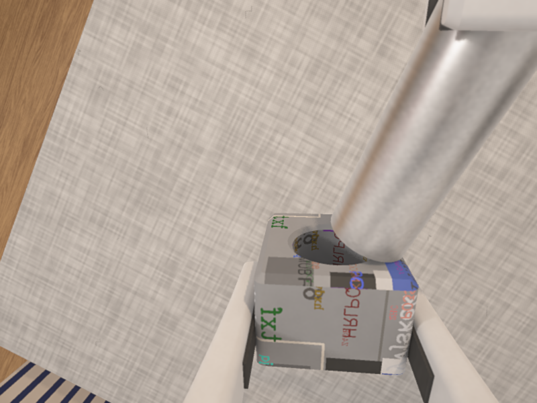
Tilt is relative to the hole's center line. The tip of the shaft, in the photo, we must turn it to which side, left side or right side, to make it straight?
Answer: right
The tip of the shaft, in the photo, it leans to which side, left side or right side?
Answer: left
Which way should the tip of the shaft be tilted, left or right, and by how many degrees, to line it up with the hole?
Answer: Right, 20 degrees
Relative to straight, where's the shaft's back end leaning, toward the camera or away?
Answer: It's leaning toward the camera.
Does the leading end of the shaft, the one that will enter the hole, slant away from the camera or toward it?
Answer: away
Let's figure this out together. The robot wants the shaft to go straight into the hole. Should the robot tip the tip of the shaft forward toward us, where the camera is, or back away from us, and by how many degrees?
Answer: Forward toward us, 11 degrees.
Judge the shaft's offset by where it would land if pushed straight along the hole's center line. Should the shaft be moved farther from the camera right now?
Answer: Yes
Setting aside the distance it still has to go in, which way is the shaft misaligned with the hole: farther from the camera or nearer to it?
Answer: Nearer
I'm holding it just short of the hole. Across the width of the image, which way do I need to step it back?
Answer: To the left.
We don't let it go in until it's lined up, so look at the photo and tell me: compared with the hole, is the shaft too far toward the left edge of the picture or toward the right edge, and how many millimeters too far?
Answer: Toward the right edge, 8.9 mm
